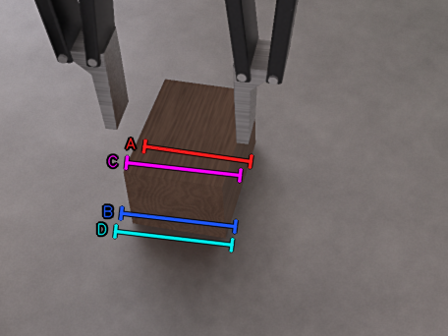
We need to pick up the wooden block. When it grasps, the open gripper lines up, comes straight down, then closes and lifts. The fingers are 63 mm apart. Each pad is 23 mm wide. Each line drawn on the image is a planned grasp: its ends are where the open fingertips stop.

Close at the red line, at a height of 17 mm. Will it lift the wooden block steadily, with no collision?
Yes.
